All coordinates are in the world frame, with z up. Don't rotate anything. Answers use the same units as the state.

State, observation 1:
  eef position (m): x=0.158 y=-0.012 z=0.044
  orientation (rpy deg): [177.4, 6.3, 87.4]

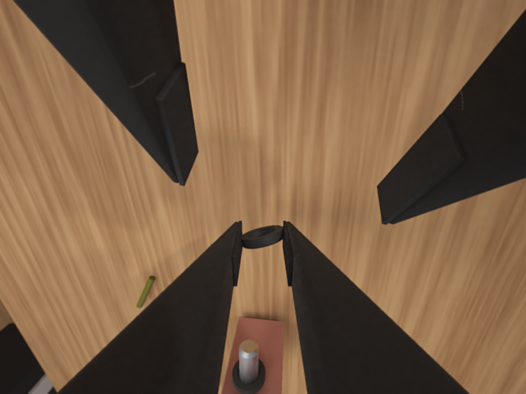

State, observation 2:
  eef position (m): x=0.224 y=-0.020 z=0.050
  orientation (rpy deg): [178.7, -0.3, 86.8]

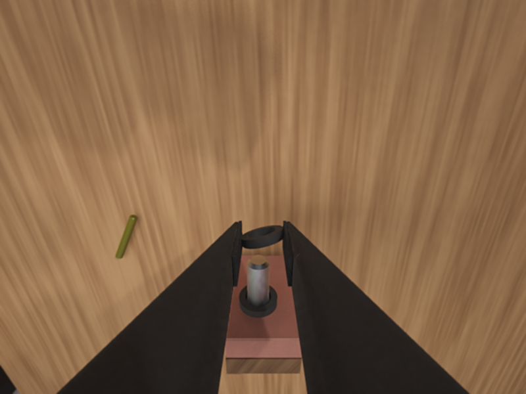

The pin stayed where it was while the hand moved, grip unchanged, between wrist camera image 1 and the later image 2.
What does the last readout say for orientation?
[178.7, -0.3, 86.8]
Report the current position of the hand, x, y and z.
x=0.224 y=-0.020 z=0.050
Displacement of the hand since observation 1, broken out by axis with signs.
x=0.066 y=-0.008 z=0.006
